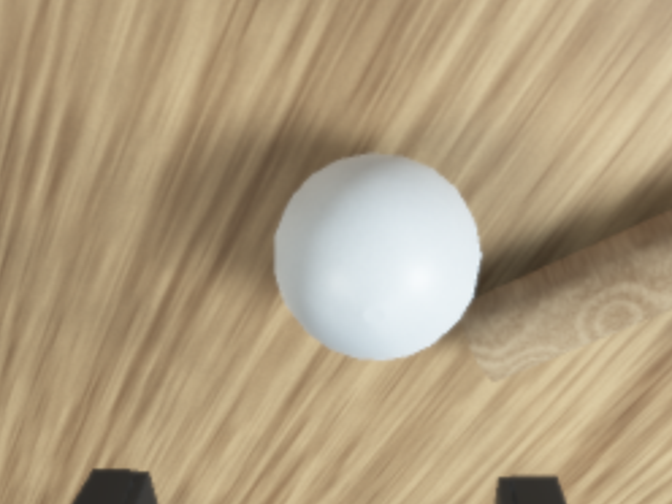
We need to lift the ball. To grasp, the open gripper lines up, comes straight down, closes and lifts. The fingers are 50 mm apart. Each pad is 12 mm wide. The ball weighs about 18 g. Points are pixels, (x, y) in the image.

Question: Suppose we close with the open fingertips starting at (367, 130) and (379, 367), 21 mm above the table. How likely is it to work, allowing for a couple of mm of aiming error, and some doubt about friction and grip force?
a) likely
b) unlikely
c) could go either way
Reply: a
